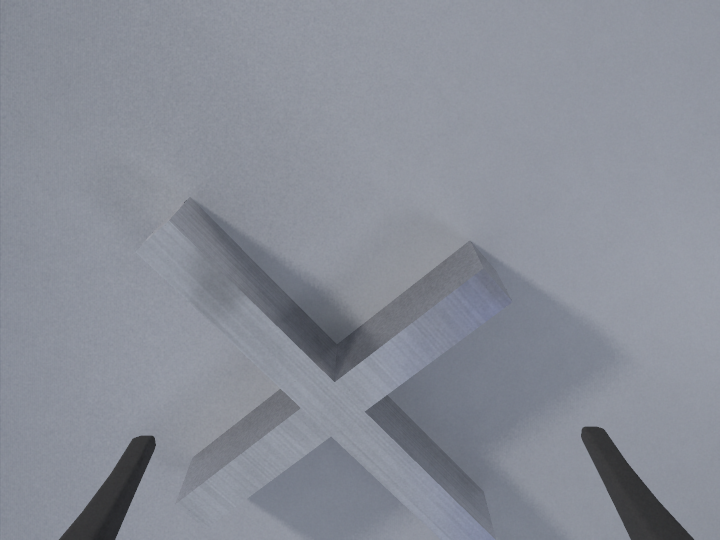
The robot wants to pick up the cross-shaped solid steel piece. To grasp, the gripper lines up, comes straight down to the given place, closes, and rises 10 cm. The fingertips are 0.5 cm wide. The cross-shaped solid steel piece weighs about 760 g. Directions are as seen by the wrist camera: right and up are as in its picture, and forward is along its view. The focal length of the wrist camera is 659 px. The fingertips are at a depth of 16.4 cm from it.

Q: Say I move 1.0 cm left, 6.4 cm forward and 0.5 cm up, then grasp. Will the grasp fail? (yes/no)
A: no
